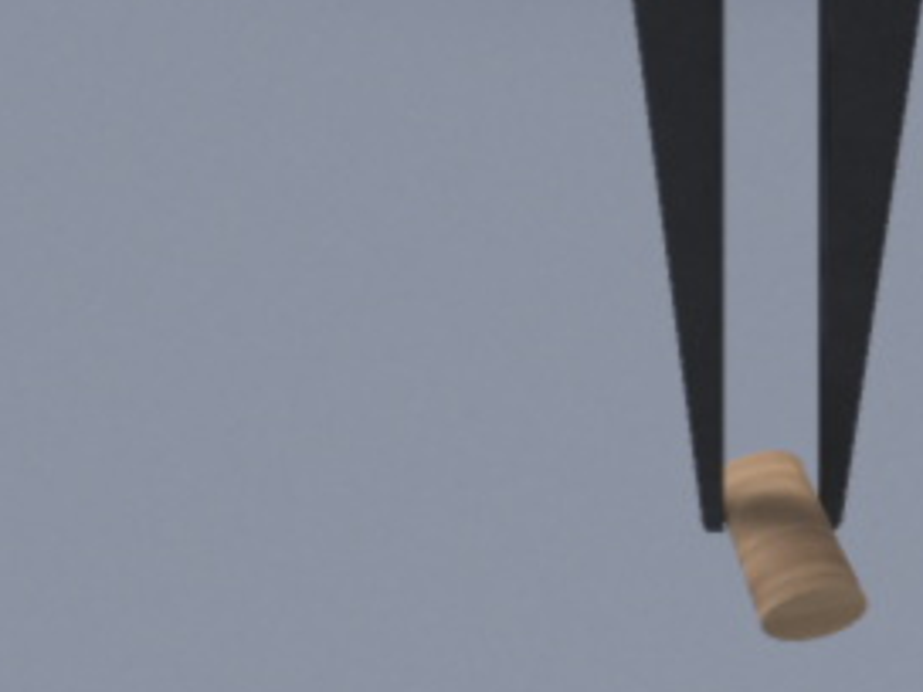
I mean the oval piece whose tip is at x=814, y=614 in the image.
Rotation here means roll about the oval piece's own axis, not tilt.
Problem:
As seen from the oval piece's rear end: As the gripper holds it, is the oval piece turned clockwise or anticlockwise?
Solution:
clockwise
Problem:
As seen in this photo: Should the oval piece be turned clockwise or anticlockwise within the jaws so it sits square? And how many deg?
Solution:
clockwise, 12.2°
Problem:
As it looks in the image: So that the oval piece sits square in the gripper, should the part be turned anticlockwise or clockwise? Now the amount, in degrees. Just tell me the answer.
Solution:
clockwise, 12.2°
